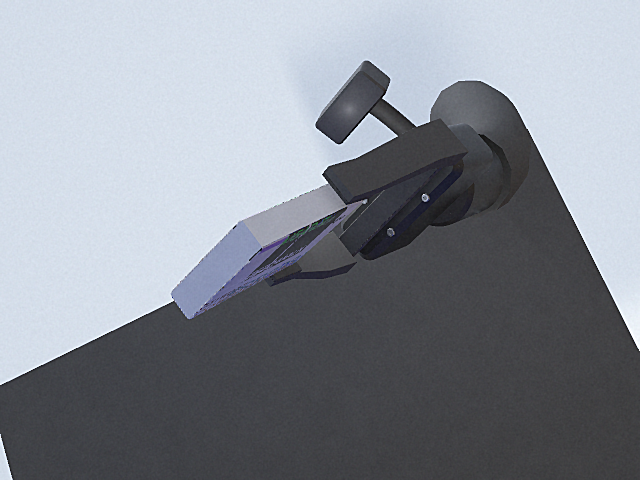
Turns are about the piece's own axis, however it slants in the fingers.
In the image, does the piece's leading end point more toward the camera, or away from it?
Toward
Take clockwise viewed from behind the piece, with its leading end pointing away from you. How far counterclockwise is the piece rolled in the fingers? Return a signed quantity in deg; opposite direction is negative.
4
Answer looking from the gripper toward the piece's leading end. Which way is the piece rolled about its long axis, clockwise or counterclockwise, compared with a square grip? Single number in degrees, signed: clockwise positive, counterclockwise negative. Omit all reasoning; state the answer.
-4
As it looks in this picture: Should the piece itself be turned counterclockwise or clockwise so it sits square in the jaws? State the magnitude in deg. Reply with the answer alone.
4° counterclockwise
